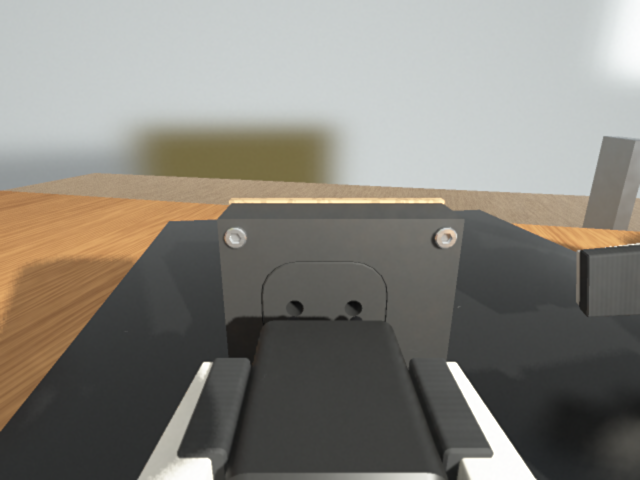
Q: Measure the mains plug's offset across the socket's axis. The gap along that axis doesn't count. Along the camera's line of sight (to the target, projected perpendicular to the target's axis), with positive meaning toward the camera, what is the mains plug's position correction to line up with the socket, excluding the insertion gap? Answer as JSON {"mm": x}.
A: {"mm": 0.6}
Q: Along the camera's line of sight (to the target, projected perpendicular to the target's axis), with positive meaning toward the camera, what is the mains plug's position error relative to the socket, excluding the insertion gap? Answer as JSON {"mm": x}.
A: {"mm": -0.6}
